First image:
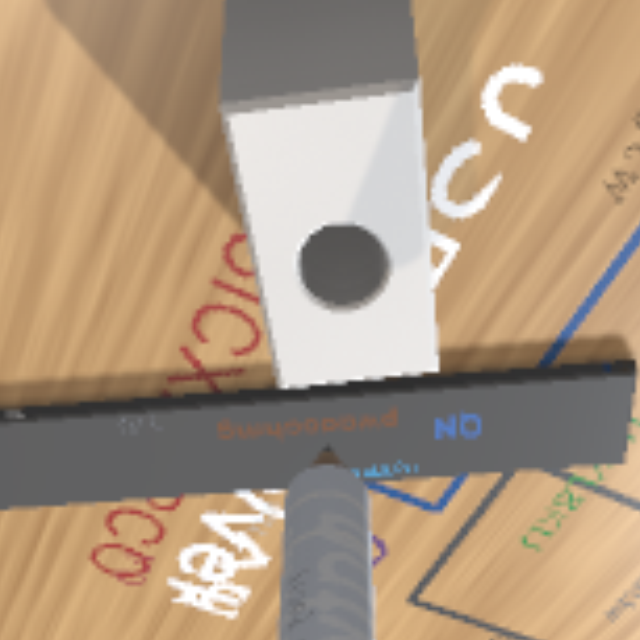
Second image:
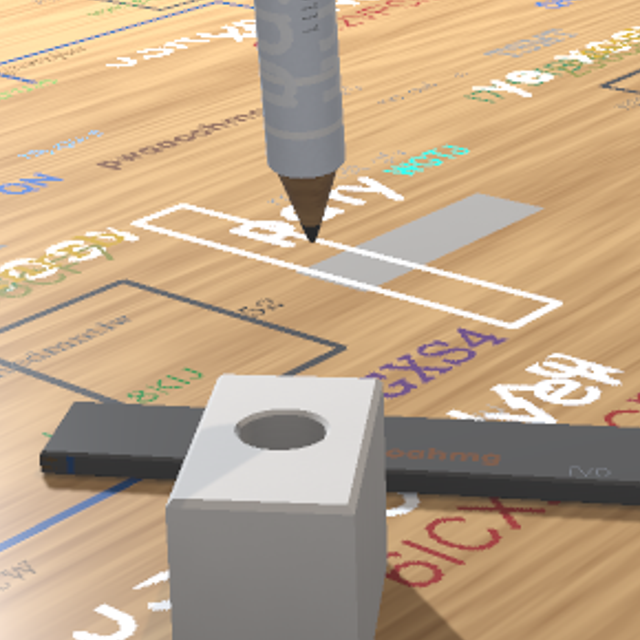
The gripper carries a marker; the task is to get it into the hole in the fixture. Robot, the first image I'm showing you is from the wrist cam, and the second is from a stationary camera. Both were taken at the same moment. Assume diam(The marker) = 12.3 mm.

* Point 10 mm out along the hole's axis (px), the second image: [280, 370]
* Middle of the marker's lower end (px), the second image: [312, 240]

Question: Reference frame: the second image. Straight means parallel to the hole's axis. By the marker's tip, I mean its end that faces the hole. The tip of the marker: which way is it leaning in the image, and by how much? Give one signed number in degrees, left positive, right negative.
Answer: -2°

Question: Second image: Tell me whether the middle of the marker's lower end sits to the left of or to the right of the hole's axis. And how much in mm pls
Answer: Right, 6 mm

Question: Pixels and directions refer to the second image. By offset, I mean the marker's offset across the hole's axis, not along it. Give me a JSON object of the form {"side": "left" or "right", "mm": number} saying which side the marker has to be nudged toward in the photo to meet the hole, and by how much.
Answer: {"side": "left", "mm": 6}
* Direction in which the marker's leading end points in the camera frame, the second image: [0.09, 0.90, 0.43]
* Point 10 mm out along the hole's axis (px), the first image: [343, 308]

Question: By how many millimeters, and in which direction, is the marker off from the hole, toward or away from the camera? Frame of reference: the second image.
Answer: 11 mm away from the camera

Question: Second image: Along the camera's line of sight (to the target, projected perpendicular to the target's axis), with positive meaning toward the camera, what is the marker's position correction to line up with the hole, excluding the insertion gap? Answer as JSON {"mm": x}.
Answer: {"mm": 11}
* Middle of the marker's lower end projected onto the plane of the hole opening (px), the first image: [325, 334]
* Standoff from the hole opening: 27 mm
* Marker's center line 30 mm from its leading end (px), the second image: [299, 71]
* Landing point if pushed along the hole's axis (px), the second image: [317, 400]
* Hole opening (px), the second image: [282, 429]
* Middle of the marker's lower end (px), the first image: [327, 449]
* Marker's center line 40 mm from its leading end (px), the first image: [327, 610]

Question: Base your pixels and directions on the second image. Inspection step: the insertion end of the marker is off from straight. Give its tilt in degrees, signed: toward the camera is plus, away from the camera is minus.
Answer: -11°

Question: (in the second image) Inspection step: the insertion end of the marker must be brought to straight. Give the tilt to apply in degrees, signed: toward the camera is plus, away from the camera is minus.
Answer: 11°
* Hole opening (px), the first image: [342, 267]
